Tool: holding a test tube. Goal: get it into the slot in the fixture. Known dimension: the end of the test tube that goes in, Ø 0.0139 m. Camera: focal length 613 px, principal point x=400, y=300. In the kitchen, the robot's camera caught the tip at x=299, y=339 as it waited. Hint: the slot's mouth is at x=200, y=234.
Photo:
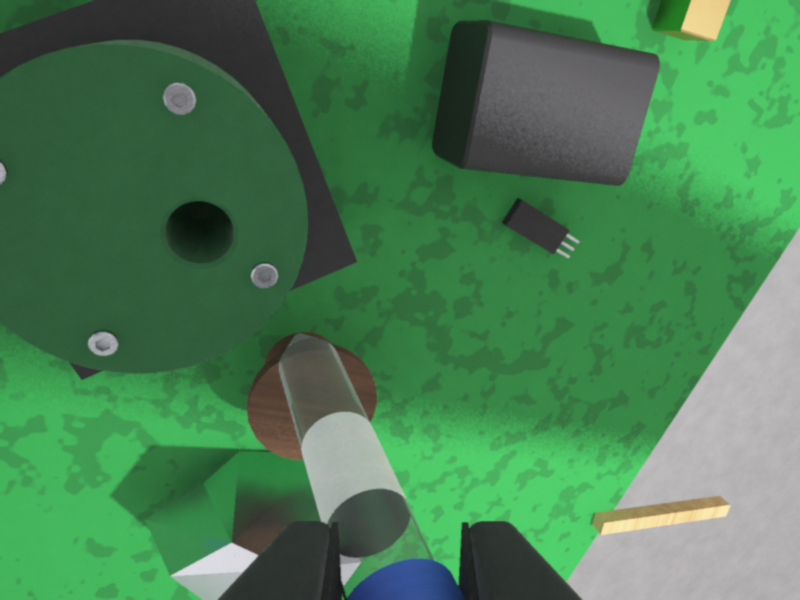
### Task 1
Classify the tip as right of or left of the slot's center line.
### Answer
right

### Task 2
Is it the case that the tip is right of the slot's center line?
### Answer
yes

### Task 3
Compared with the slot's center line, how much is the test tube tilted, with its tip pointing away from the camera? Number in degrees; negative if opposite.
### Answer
-1

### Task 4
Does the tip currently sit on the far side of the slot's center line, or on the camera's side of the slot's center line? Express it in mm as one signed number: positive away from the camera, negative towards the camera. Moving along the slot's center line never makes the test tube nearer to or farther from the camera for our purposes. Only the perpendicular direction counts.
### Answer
30

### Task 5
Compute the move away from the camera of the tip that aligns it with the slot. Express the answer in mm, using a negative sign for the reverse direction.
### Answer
-30
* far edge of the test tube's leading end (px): x=300, y=345
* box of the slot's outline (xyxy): [165, 202, 234, 265]
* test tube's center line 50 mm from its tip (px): x=348, y=469
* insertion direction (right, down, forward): [-0.29, -0.39, 0.87]
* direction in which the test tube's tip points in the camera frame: [-0.31, -0.40, 0.86]
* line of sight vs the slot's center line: 17°
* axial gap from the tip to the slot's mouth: 3 mm
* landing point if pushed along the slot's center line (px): x=297, y=333
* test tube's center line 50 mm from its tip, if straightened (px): x=341, y=467
